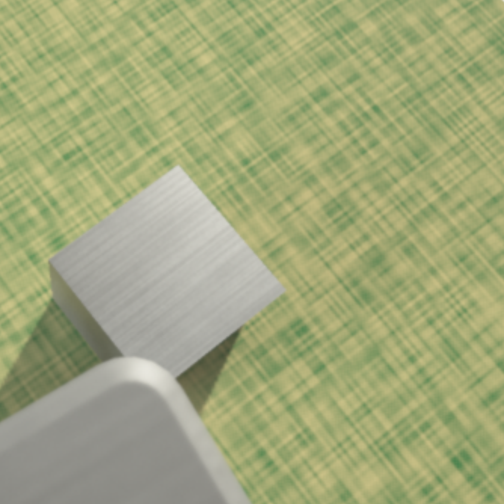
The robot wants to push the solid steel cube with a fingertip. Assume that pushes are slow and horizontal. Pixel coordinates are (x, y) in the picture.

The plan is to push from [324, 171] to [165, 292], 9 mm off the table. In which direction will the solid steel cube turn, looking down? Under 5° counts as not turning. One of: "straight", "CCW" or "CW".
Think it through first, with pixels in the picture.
In the picture, it goes mostly left.
The center of mass is at [156, 294]. Projected to the push's height, it's at [151, 303].
The push's line passes through the center of mass.
Pushing left, through the center of mass, slides it with almost no turn.
Answer: straight
